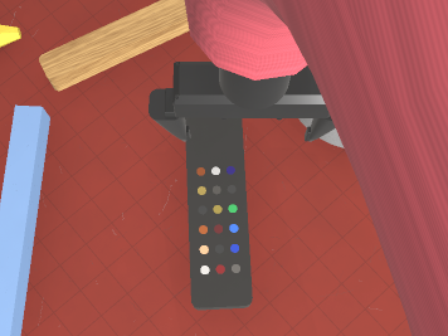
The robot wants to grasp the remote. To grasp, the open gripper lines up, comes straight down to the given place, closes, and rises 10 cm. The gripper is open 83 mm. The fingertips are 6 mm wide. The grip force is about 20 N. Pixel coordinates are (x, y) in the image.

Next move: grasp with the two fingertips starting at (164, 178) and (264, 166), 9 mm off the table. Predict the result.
It's held firmly, and lifts cleanly.
